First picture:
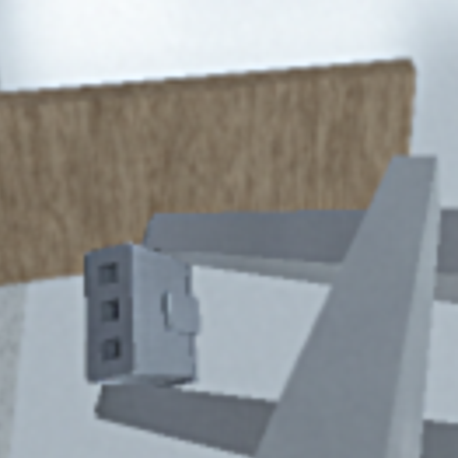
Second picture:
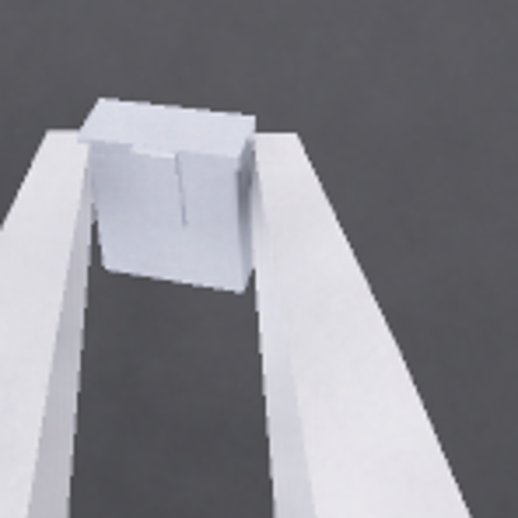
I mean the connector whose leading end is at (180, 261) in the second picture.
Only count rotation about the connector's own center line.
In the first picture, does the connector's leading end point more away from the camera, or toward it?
toward
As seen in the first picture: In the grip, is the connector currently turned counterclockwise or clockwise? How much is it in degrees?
counterclockwise, 18°
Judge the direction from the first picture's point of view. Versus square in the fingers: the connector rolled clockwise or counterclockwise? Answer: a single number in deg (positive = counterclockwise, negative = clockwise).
18
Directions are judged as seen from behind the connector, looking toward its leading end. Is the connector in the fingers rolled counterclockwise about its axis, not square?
no
